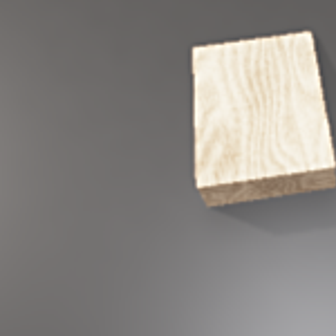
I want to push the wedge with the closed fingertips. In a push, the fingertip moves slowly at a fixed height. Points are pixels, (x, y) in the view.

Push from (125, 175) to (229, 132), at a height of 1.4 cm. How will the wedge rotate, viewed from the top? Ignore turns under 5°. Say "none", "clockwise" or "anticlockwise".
none
